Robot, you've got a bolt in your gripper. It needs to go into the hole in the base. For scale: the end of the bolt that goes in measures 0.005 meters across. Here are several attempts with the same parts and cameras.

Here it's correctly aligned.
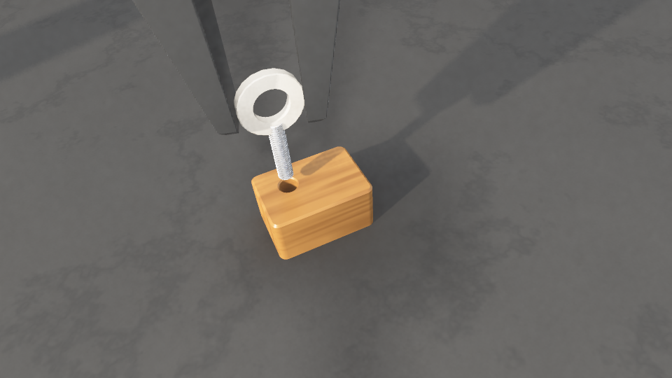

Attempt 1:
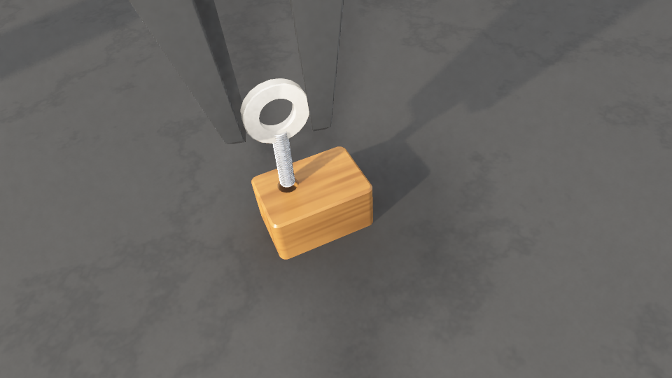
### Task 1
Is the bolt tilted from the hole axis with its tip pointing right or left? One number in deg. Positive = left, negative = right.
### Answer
2
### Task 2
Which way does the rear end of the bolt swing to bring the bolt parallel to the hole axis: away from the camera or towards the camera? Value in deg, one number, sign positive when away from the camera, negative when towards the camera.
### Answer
0
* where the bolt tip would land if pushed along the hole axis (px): (288, 184)
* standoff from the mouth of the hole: 1.2 mm

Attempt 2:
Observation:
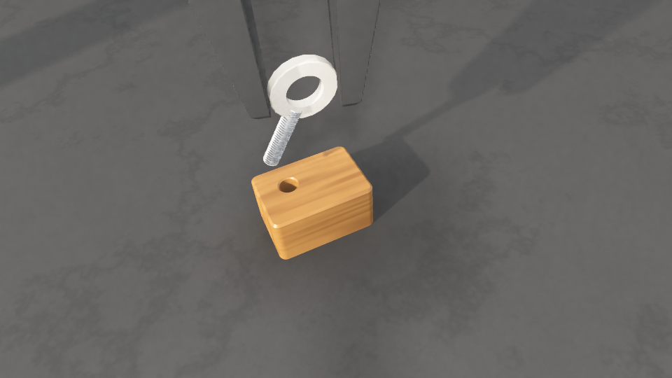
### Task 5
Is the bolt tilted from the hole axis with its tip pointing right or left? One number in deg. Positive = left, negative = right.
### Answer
28
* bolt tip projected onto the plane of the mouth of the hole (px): (276, 185)
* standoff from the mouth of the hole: 11.3 mm

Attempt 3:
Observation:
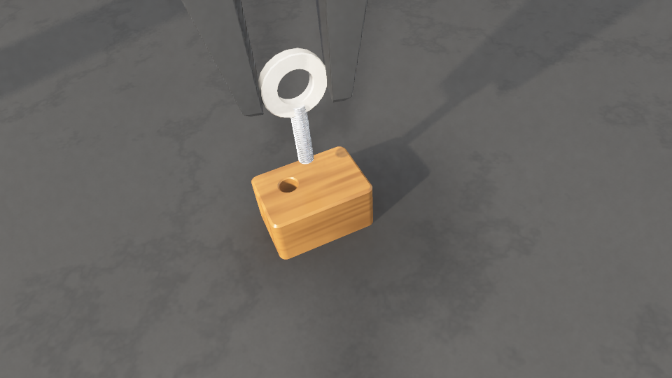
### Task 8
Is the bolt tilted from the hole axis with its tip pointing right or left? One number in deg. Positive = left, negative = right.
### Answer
0
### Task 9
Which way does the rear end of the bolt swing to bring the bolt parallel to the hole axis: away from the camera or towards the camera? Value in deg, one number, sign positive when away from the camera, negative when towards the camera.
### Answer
0
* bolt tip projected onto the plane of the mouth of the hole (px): (309, 177)
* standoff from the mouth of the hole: 8.2 mm

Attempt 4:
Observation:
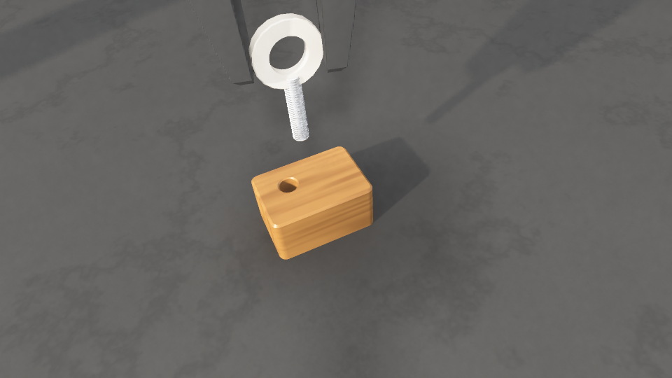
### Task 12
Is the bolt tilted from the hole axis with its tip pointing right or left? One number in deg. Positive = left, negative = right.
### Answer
0
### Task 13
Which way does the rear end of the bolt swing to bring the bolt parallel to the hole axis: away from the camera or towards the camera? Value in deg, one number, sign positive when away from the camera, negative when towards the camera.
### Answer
0
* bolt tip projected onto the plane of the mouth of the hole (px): (308, 177)
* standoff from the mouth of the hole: 17.7 mm

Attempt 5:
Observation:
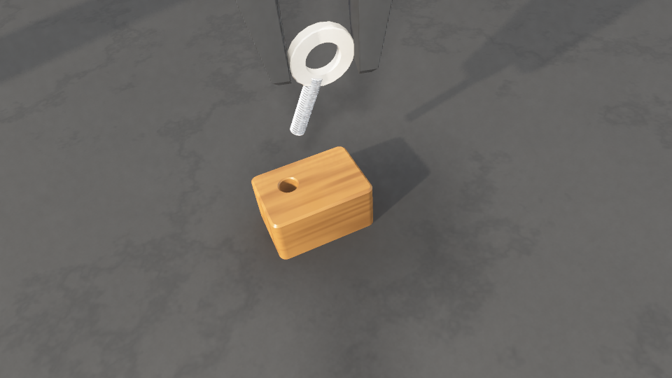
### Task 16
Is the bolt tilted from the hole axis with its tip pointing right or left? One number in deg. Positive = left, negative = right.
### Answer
21
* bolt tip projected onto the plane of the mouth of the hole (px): (302, 160)
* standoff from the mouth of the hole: 13.1 mm

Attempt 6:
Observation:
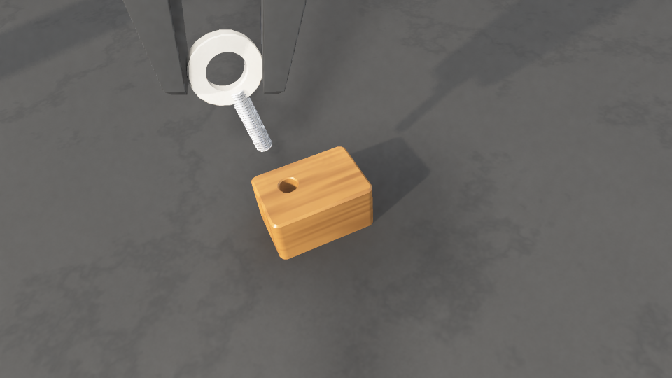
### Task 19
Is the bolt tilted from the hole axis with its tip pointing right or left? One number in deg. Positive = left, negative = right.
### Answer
-10
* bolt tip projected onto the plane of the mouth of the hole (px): (274, 185)
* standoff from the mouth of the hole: 17.0 mm

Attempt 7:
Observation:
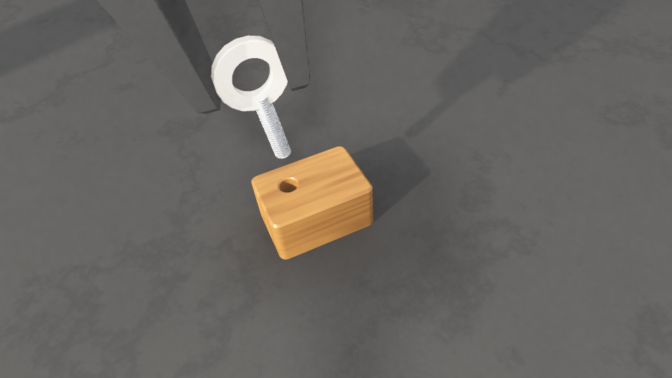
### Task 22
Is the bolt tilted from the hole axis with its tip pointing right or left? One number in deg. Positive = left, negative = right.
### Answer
-8
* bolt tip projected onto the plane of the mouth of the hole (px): (290, 188)
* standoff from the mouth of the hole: 15.5 mm
